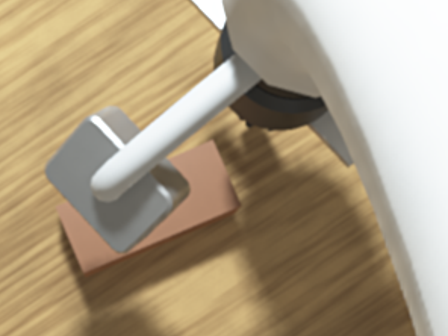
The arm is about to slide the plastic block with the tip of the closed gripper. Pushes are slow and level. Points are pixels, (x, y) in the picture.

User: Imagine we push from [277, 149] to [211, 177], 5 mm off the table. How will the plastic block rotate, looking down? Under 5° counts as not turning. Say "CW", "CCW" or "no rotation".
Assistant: no rotation
